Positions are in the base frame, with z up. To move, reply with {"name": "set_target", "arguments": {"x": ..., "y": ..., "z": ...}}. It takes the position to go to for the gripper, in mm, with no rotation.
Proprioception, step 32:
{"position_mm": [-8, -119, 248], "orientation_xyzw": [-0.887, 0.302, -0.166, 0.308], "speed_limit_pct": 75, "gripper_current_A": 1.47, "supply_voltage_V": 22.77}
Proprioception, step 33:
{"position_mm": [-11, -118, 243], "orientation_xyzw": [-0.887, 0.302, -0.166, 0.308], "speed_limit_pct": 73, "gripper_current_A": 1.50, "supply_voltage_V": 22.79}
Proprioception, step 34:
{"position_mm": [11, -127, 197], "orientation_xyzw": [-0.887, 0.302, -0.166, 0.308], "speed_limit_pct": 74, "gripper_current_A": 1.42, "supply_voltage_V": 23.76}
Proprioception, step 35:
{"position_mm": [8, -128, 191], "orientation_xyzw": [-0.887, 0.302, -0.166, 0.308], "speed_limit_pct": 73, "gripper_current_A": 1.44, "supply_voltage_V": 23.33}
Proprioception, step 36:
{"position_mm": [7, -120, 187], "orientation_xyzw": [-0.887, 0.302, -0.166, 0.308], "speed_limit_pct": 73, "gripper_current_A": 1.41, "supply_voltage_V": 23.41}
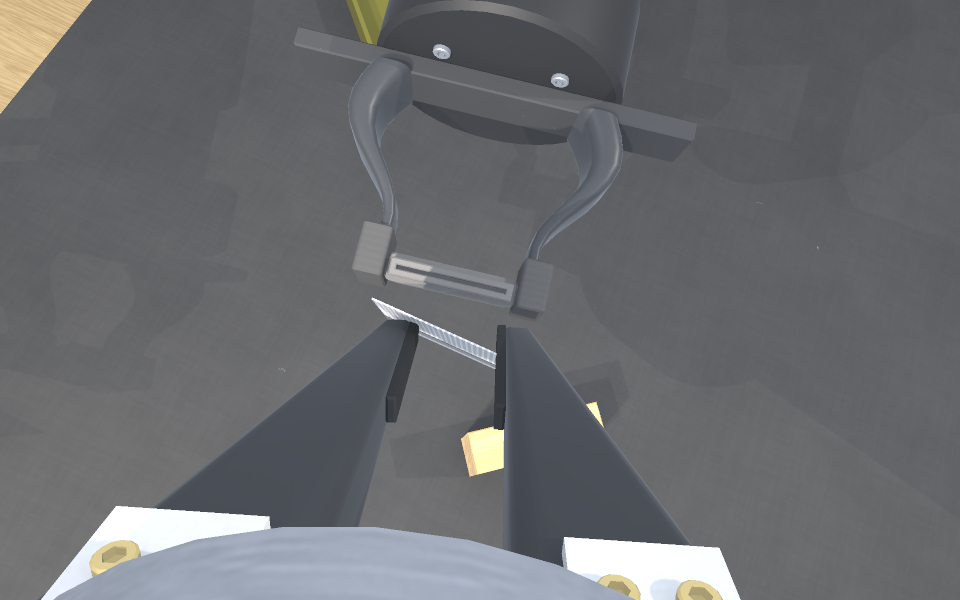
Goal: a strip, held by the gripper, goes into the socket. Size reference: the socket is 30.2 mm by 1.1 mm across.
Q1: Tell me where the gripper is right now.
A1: [7, -120, 187]
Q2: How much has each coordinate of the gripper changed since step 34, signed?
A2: [-4, 7, -10]
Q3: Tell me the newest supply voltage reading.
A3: 23.41 V
